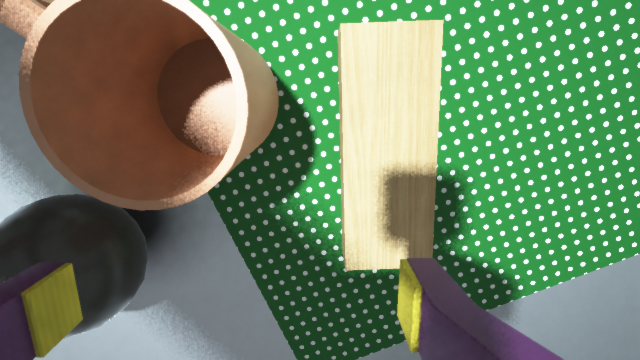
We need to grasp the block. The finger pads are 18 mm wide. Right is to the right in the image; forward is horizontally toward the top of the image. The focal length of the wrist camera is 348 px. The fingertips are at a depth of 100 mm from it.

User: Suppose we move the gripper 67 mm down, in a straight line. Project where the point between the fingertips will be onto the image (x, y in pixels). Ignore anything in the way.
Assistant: (269, 212)

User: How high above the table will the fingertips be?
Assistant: 52 mm

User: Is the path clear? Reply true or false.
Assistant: true

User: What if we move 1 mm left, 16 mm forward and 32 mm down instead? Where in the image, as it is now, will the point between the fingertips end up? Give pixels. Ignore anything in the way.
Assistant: (251, 202)

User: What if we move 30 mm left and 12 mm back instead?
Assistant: (140, 324)
